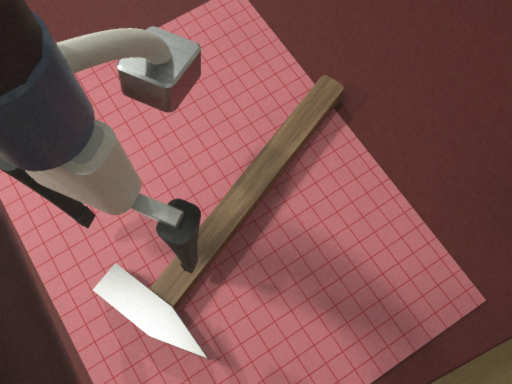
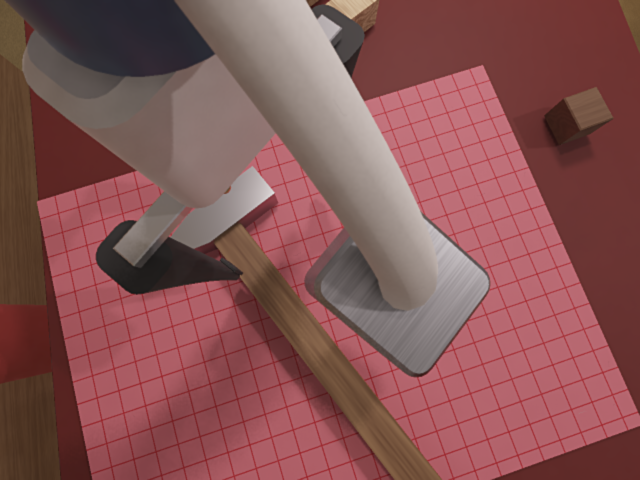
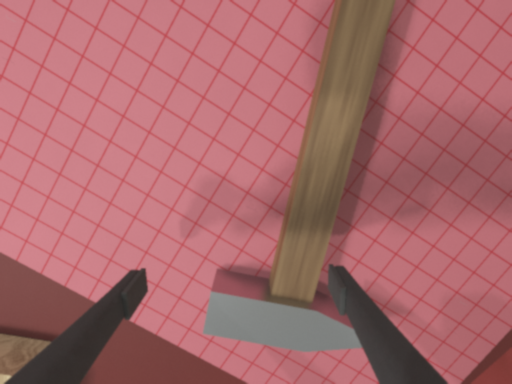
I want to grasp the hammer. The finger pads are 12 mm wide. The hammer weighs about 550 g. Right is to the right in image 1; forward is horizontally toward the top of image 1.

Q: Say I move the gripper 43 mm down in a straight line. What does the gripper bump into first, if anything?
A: The hammer
